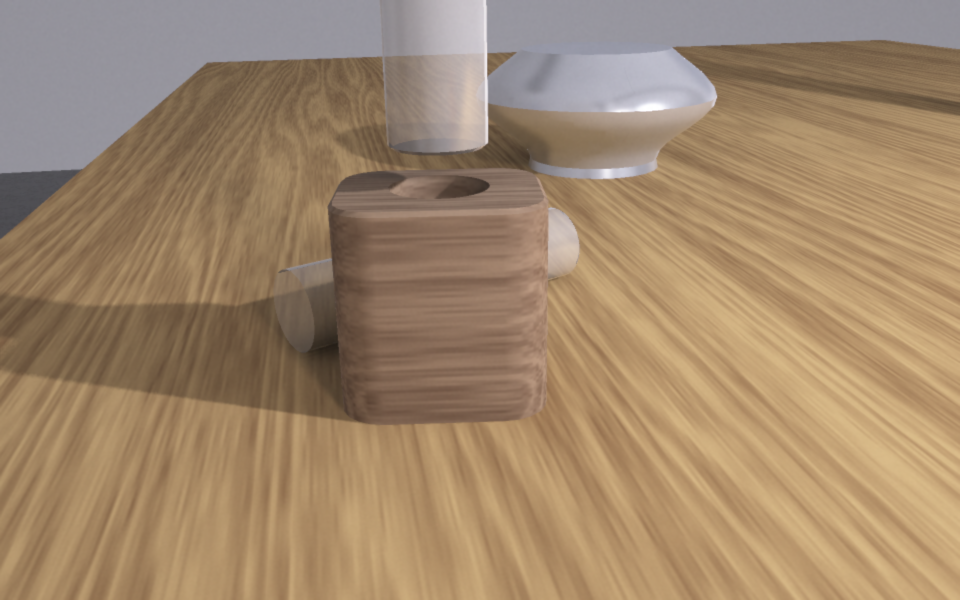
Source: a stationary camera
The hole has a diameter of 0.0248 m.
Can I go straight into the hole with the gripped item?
Yes. It's lined up and straight, so slide it straight in.

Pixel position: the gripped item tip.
(437, 146)

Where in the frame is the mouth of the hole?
(439, 186)

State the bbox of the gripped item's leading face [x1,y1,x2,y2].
[392, 138, 482, 155]

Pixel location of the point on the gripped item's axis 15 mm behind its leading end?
(435, 82)

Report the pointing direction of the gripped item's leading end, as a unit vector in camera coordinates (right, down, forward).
[0.02, 0.94, 0.35]

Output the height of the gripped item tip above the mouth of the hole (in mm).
9.8

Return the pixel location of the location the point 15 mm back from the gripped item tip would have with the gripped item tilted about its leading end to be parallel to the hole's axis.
(435, 82)

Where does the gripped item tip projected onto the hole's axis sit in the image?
(437, 146)

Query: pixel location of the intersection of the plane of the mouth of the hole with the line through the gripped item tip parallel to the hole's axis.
(439, 186)
